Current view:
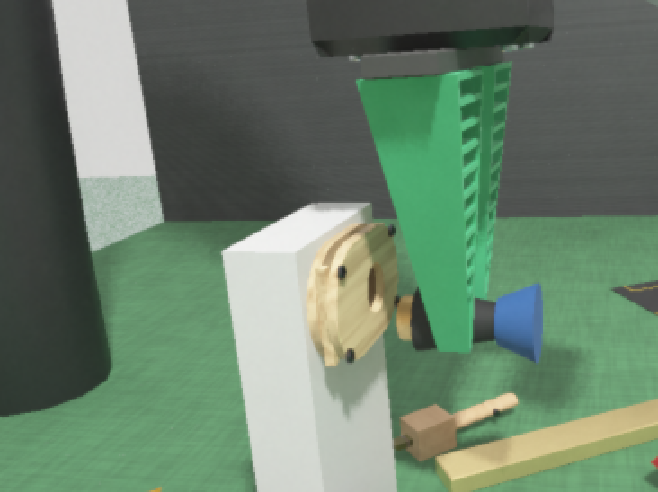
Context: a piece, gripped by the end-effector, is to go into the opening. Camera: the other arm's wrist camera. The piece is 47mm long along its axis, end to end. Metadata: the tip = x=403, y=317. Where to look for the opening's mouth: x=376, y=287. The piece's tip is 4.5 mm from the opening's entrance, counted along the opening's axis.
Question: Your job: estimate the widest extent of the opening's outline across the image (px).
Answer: 50 px

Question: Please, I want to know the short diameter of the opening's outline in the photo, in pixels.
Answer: 17 px

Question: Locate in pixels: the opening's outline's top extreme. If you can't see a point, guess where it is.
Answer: x=376, y=262

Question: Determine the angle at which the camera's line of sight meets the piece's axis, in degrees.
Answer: 72 degrees

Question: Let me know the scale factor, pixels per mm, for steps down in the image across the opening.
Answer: 3.1

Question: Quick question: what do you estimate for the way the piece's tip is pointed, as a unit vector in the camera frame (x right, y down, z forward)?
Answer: [-0.96, -0.01, 0.27]

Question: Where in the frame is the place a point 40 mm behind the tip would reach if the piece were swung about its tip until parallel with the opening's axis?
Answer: x=518, y=322

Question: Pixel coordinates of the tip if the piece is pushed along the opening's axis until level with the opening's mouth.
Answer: x=390, y=317

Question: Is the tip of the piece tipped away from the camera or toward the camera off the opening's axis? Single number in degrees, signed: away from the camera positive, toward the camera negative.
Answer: 0

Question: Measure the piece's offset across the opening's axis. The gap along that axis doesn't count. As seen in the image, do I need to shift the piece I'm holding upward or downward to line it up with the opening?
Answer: upward

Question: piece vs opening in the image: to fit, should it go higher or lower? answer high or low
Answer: high

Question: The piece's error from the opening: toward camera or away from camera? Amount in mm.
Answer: Away from camera, 16.2 mm.

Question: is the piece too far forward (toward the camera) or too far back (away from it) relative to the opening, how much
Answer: too far back, 16.2 mm
